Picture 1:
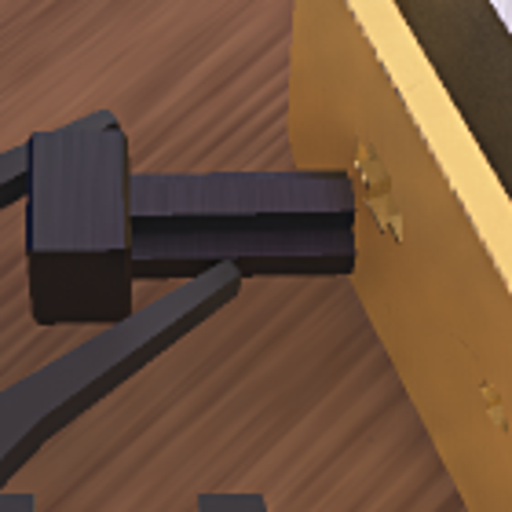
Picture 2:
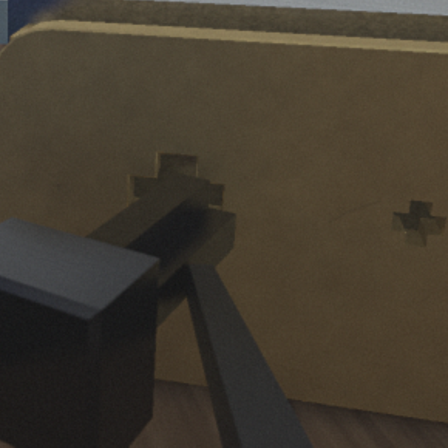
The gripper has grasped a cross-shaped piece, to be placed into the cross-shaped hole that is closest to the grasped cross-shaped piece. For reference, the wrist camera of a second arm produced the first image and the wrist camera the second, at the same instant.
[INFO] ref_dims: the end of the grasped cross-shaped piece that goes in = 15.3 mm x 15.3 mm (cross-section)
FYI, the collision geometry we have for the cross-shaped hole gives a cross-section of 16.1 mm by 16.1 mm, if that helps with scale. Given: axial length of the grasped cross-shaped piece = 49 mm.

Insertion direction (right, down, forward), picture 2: [0.22, -0.26, 0.94]

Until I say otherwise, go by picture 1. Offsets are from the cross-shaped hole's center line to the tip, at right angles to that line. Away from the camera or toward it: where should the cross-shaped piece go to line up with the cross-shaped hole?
Away from it

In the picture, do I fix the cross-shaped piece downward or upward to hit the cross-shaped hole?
Fix it upward in the picture.
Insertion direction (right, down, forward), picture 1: [0.94, -0.30, 0.19]
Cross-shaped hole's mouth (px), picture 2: (174, 198)

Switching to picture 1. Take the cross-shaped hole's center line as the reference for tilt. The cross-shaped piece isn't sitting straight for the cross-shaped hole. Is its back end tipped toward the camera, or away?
Away

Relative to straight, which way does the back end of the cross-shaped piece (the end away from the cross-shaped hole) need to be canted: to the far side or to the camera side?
Camera side
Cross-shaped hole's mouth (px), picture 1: (377, 190)
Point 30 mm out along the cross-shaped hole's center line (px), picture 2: (153, 287)
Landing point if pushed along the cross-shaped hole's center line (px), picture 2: (193, 204)
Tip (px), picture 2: (190, 219)

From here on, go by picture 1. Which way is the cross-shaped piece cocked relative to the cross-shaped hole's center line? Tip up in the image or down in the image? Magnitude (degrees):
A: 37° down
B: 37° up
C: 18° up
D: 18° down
D

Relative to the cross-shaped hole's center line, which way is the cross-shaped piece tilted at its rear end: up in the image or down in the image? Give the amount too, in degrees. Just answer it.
Up, 18°
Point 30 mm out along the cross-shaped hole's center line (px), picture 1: (198, 252)
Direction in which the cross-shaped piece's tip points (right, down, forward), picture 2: [0.53, -0.20, 0.83]
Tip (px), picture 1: (350, 221)
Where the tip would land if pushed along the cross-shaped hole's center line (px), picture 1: (386, 209)

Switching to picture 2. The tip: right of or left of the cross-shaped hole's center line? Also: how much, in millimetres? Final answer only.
Right, 3.3 mm

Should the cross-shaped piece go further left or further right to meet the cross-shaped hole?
left
